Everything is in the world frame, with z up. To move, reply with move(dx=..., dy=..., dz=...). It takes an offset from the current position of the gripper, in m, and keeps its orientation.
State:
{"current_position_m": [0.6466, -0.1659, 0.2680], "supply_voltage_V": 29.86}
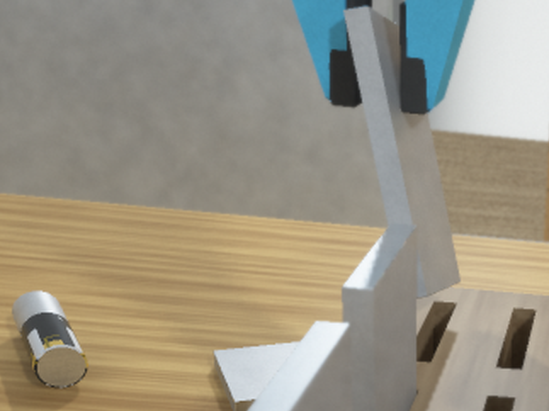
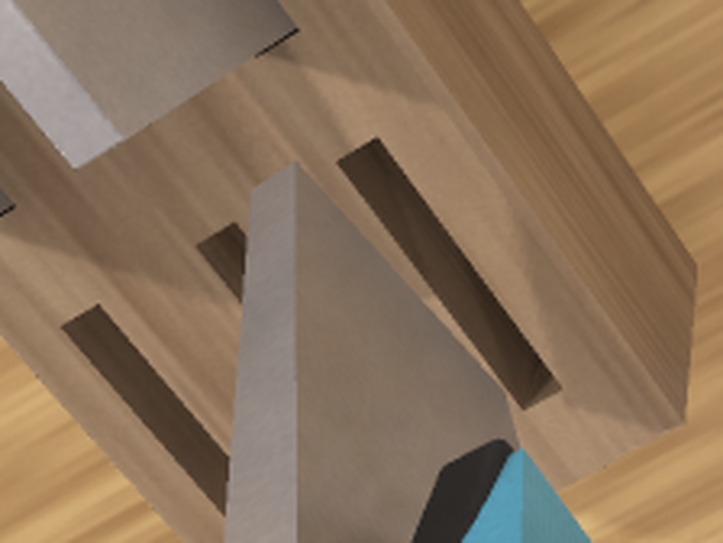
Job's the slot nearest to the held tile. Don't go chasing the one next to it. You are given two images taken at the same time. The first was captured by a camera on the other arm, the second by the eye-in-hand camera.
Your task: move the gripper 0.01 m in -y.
move(dx=0.0000, dy=-0.0100, dz=0.0000)
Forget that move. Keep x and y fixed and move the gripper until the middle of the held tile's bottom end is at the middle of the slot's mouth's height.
move(dx=0.0000, dy=0.0000, dz=-0.0127)
